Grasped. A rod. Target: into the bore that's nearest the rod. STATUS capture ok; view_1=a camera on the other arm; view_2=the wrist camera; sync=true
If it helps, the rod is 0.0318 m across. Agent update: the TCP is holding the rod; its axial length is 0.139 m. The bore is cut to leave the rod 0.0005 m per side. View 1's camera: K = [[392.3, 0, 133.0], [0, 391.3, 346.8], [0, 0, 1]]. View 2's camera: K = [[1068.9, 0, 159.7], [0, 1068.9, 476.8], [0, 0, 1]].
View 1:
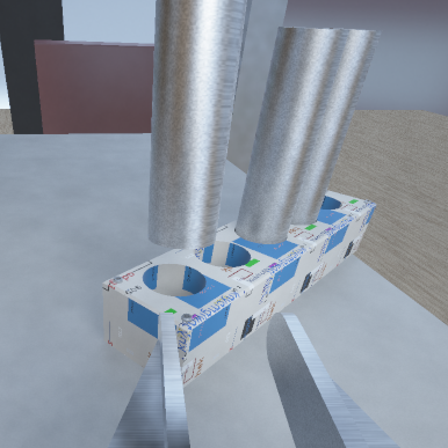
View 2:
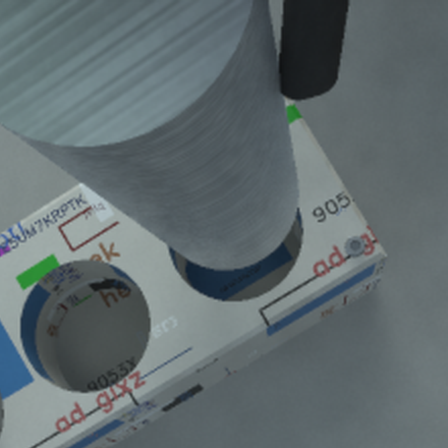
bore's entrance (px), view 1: [174, 279]
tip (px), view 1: [181, 237]
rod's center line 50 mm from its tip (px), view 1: [191, 114]
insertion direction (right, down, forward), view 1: [-0.04, 0.76, 0.65]
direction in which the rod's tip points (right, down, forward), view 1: [-0.01, 0.84, 0.55]
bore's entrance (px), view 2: [234, 233]
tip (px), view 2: [226, 196]
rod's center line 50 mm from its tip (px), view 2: [199, 153]
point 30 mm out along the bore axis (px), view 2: [224, 199]
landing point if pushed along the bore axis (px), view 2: [234, 223]
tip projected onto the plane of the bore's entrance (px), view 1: [176, 281]
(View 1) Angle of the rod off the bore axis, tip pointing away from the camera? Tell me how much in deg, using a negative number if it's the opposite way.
-7
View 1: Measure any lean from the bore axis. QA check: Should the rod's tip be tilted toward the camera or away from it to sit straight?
The tip should be tilted 7° away from the camera.
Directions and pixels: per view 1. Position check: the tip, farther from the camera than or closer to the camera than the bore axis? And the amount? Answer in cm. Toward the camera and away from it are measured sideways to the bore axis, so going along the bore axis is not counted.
closer, 0.22 cm
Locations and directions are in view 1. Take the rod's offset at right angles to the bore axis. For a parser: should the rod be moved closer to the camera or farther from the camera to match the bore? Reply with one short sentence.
It should be moved farther from the camera.
